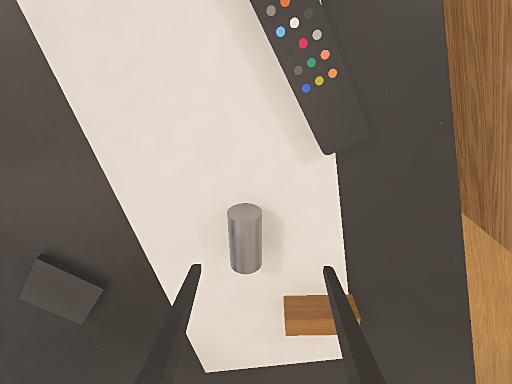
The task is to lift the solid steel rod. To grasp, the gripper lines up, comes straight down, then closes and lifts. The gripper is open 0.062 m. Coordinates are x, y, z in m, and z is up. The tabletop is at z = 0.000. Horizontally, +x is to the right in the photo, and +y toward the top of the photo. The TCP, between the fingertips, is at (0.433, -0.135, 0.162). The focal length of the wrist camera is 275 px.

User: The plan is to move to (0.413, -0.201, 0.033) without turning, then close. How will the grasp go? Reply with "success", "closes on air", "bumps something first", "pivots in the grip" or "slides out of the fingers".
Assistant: slides out of the fingers
